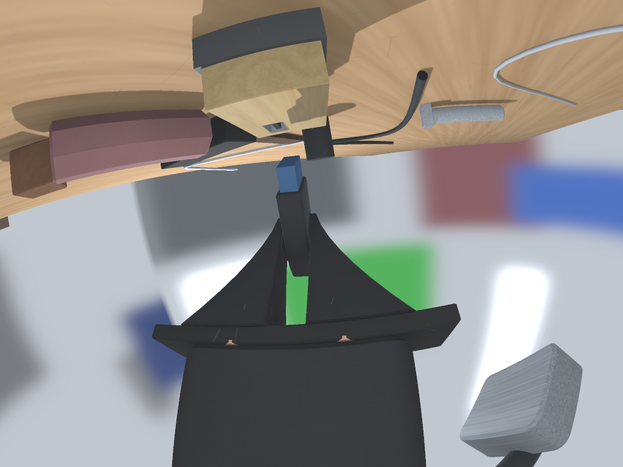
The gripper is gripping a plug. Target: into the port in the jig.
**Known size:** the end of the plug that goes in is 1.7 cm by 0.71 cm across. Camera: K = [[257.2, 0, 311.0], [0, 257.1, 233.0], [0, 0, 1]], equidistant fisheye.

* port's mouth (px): (276, 127)
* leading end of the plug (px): (288, 160)
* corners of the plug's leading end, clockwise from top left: (283, 156), (299, 155), (294, 165), (275, 167)
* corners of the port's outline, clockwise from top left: (262, 125), (282, 121), (288, 129), (271, 133)
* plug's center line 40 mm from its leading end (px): (301, 246)
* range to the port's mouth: 10.5 cm
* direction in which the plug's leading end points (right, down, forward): [-0.11, -0.86, -0.50]

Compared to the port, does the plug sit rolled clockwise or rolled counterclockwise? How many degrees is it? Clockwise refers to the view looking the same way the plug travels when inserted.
counterclockwise, 4°

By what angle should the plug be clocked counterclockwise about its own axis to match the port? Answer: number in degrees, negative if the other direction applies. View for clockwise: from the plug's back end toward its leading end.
-4

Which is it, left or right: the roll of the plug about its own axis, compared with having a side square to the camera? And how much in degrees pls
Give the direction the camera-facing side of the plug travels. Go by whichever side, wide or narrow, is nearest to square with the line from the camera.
left, 11°

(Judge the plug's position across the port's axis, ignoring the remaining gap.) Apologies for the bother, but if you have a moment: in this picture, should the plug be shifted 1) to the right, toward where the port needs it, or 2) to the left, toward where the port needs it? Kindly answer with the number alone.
2

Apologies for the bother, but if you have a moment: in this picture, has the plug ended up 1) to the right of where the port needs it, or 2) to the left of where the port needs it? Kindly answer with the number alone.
1

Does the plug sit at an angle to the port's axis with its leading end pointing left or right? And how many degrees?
right, 1°

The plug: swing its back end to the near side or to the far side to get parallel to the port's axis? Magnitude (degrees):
near side, 17°
